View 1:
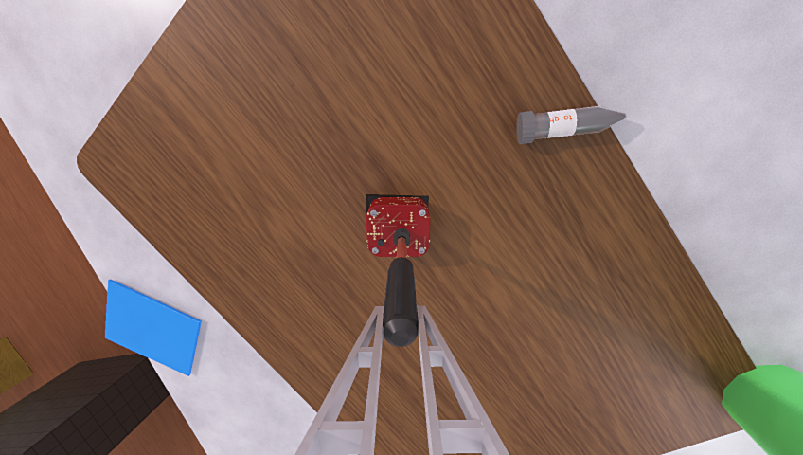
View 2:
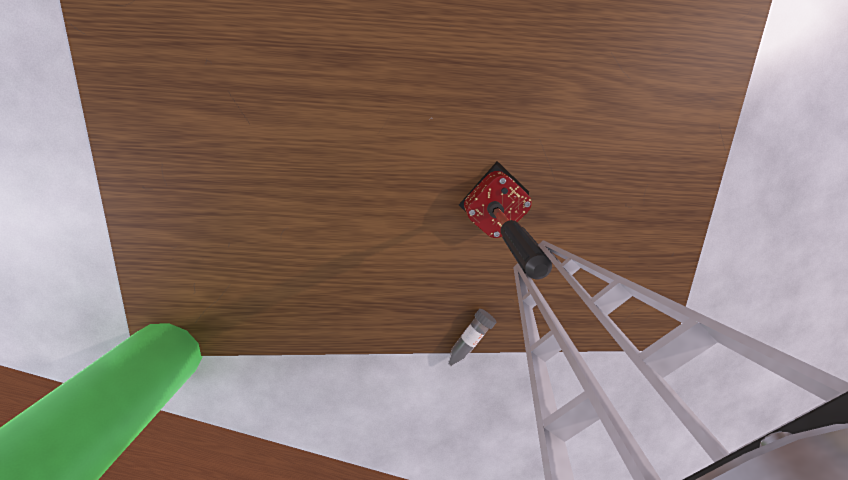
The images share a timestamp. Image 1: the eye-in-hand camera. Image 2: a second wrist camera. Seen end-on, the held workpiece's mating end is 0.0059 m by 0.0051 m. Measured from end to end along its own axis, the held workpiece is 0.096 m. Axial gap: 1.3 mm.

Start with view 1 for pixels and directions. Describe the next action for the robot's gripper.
It's lined up and straight, so push it straight in.
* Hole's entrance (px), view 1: (401, 240)
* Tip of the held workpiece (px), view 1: (401, 240)
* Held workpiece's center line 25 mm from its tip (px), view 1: (401, 256)
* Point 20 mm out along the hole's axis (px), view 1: (401, 252)
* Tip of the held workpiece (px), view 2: (497, 211)
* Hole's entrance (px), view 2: (496, 211)
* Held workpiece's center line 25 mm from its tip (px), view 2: (505, 222)
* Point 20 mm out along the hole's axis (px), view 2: (502, 219)
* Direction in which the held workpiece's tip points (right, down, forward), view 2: [0.00, -0.36, 0.93]
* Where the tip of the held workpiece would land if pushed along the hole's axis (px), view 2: (496, 211)
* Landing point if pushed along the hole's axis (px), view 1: (401, 239)
